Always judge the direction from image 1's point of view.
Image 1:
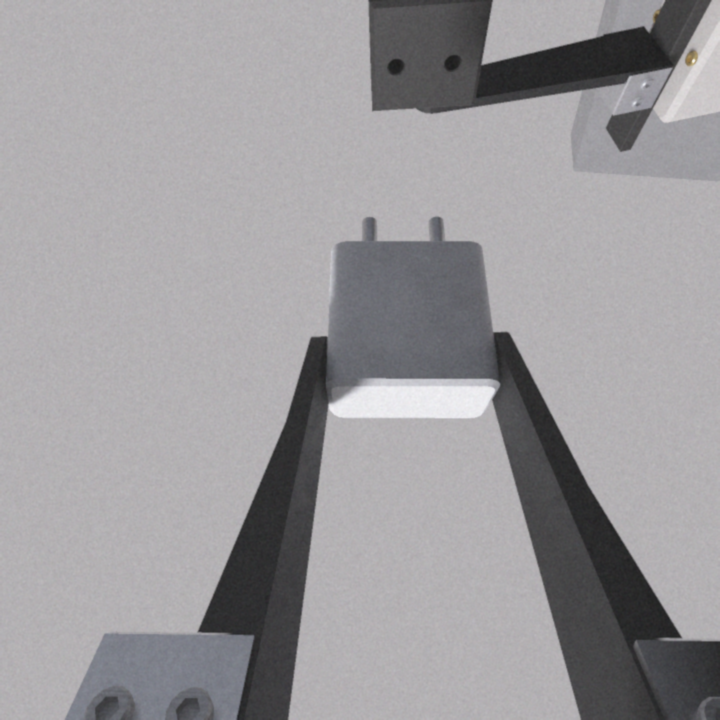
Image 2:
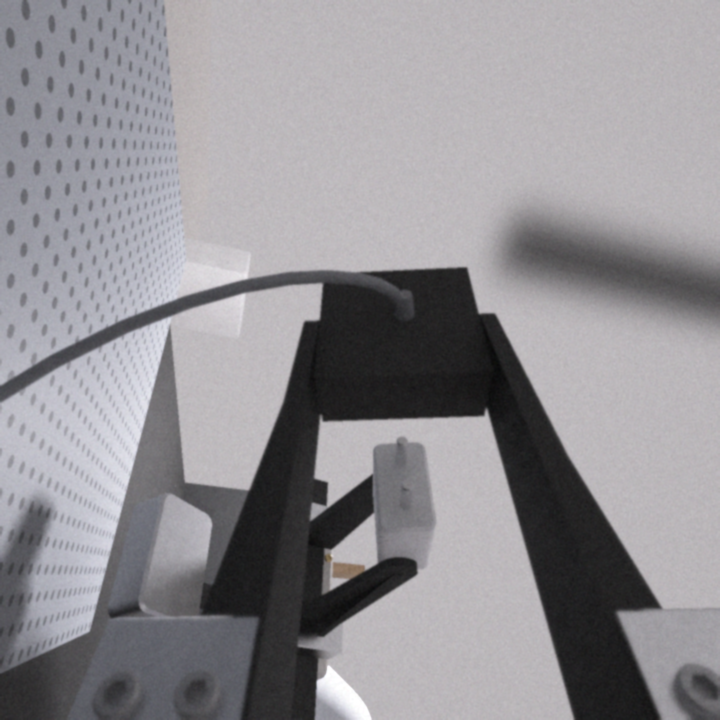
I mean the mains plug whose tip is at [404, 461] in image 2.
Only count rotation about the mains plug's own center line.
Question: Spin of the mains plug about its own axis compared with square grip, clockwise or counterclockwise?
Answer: Clockwise
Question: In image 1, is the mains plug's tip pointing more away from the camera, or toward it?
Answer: Away
